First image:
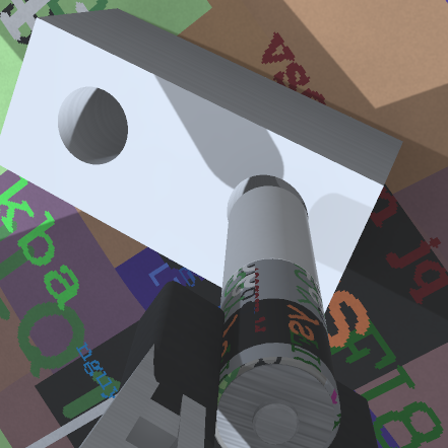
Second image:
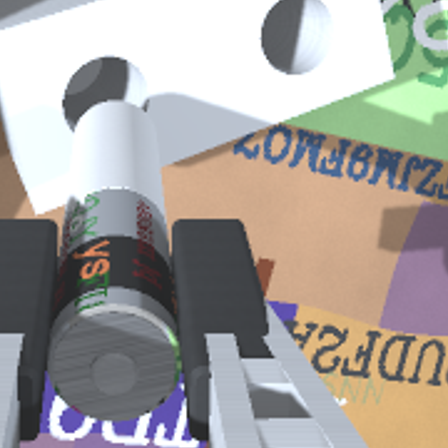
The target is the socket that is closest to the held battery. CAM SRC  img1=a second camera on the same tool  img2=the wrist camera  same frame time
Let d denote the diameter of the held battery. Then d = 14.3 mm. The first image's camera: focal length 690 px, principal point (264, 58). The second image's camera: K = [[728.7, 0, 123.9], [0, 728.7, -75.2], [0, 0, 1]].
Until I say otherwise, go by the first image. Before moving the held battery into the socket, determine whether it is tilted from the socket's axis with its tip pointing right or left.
Left
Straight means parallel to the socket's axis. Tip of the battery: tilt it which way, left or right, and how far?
18° to the right
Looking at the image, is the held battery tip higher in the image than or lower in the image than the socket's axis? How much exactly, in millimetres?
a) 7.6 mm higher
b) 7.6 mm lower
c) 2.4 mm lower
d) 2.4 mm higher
d
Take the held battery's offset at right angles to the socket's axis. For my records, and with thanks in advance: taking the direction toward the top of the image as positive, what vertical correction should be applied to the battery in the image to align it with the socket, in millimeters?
-2.4 mm
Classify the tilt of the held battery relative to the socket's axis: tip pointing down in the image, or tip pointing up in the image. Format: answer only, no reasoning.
Up
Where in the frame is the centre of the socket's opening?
(266, 216)
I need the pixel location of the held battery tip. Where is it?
(268, 222)
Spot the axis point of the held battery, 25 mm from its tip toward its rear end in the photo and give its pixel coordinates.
(271, 296)
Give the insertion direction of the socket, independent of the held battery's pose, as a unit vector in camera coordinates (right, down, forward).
[0.30, -0.13, 0.95]
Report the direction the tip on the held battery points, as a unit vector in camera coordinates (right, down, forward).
[-0.01, -0.19, 0.98]
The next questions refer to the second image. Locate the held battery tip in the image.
(115, 138)
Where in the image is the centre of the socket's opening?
(106, 100)
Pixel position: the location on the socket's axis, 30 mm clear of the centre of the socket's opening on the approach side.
(162, 160)
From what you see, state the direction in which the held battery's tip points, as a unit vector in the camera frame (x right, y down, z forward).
[-0.01, -0.19, 0.98]
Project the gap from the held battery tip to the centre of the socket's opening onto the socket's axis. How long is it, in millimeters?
9.3 mm
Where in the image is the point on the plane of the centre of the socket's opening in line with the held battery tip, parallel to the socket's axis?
(101, 121)
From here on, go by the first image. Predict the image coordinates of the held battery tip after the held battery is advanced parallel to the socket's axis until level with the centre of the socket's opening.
(282, 205)
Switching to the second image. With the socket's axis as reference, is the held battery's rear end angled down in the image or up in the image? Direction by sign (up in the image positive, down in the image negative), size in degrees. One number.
-7
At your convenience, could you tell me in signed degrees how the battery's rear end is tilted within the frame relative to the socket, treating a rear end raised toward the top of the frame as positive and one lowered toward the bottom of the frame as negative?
-7°
